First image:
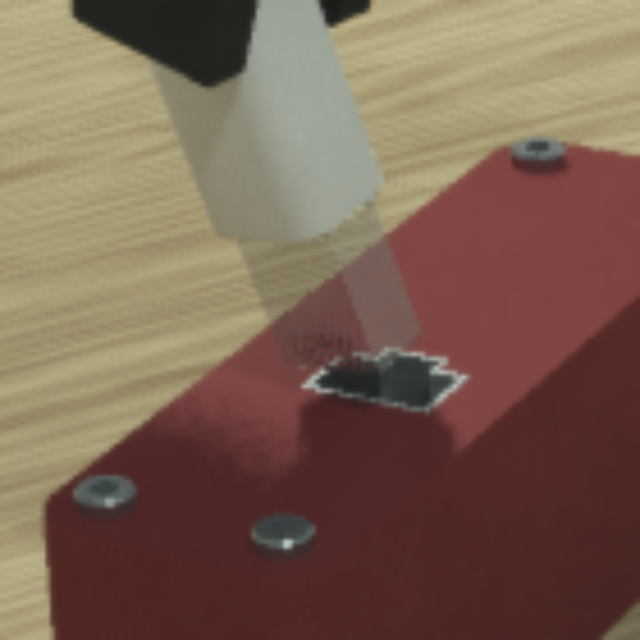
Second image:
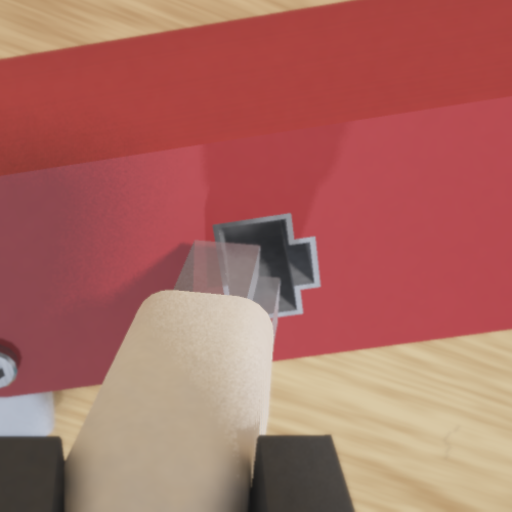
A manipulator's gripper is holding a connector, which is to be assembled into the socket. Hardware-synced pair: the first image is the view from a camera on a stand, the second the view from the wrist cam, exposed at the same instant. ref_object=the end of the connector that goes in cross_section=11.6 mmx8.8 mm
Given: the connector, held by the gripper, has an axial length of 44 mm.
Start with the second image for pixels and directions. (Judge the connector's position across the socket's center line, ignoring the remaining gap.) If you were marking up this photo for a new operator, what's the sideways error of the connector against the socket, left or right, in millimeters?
Left, 3.8 mm

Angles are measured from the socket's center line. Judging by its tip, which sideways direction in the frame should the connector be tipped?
Left

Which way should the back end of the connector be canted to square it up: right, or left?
It should be canted right.

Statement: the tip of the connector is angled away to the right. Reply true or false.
true

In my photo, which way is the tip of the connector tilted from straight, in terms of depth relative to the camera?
Away from the camera

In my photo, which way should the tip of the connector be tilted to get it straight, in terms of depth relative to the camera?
Toward the camera

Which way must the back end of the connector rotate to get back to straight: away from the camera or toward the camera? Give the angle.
Away from the camera, 13.2°

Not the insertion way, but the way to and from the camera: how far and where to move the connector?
0.8 mm farther from the camera

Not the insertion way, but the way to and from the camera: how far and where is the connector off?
0.8 mm too close to the camera

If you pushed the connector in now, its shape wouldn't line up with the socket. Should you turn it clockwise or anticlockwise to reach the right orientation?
Turn it anticlockwise.
